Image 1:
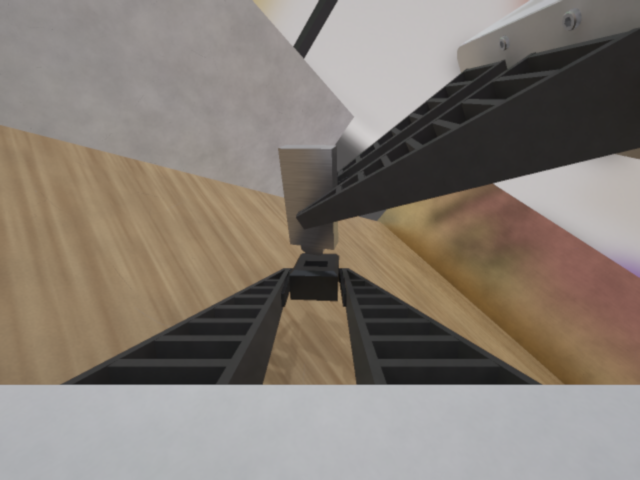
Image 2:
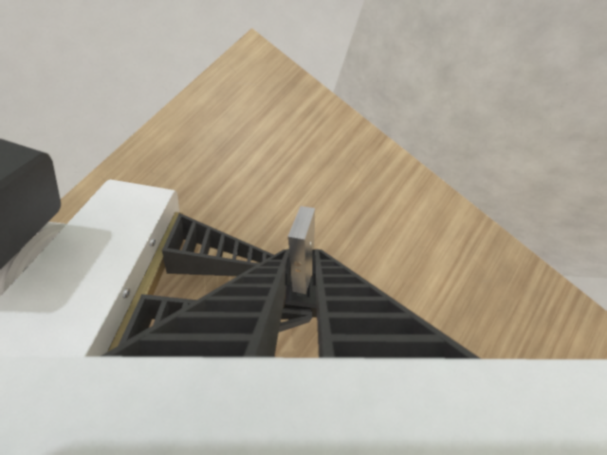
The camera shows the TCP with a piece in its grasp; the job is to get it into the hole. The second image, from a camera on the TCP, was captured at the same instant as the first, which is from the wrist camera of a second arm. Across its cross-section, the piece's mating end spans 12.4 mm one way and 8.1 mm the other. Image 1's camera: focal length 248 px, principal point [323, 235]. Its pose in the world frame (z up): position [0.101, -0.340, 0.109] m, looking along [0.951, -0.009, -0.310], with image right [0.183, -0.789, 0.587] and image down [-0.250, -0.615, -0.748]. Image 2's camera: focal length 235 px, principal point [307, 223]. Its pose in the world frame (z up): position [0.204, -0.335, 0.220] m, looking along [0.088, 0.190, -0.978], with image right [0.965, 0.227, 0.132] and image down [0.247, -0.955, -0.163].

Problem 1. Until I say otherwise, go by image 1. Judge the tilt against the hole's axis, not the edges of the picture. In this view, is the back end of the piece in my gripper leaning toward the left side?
Yes
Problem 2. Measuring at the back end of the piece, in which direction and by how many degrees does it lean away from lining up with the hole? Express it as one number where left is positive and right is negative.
+3°
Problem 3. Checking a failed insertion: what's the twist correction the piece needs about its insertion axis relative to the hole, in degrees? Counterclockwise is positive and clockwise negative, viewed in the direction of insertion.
13°
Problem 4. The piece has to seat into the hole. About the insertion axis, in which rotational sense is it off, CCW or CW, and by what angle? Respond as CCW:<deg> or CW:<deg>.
CW:13
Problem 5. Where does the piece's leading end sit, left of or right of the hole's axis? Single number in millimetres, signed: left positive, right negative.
0.6
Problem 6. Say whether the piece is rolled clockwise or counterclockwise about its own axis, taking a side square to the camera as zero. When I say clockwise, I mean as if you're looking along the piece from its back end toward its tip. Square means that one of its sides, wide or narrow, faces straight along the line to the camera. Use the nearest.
clockwise
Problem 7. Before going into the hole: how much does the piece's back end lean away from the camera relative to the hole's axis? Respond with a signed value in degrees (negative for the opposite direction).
-14
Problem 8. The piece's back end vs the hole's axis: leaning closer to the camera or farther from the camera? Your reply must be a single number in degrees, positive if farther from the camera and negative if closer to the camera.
-14
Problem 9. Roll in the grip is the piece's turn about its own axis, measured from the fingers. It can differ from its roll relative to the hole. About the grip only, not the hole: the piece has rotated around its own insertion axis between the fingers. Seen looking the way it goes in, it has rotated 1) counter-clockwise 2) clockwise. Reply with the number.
2
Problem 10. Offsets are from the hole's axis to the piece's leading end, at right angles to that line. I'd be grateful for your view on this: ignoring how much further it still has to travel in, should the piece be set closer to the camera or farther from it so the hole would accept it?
farther
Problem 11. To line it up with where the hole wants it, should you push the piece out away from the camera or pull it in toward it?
Push out
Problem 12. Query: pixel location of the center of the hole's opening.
[316, 263]
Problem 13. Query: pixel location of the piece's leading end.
[314, 252]
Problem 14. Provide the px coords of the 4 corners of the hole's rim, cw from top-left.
[305, 260], [328, 261], [327, 266], [303, 266]
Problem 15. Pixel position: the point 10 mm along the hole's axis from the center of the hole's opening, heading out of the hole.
[315, 246]
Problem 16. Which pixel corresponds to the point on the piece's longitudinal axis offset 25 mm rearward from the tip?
[311, 209]
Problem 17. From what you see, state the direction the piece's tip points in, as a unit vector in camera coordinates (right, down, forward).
[0.04, 0.87, 0.48]
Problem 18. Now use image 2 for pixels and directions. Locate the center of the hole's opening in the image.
[303, 288]
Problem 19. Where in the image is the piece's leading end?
[304, 281]
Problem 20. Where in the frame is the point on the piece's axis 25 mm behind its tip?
[303, 257]
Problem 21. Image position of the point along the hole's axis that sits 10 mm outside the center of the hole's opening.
[307, 280]
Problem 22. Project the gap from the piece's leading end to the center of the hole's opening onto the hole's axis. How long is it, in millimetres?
7.3 mm
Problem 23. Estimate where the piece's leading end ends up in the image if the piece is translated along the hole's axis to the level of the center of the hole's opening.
[301, 287]
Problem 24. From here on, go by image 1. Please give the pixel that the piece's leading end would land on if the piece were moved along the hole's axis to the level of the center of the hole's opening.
[315, 264]
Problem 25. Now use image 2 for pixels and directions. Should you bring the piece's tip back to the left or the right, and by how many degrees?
The left, 14°
